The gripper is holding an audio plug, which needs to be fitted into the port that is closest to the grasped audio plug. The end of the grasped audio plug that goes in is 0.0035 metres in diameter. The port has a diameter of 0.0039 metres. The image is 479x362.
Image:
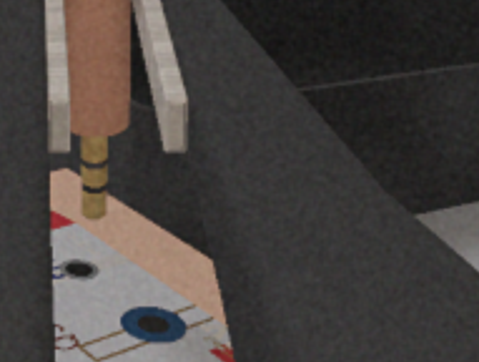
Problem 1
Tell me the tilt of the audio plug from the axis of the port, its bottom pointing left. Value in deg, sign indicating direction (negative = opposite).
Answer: -3
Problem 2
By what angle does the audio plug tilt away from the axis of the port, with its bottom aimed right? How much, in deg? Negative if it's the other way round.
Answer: +3
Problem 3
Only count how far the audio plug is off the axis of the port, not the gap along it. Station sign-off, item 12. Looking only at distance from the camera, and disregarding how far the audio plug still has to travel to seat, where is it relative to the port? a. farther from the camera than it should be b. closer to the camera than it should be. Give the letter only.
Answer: b
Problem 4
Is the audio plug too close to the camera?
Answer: Yes.
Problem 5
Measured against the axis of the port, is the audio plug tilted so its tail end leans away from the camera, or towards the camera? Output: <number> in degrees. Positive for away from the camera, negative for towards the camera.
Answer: -8
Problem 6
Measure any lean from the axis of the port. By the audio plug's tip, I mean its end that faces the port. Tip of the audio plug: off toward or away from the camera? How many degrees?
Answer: Away, 8°
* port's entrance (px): [79, 269]
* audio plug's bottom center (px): [93, 215]
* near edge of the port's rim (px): [78, 276]
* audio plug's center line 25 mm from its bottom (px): [95, 41]
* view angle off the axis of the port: 63°
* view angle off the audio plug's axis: 57°
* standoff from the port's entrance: 10.3 mm
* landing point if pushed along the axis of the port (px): [88, 289]
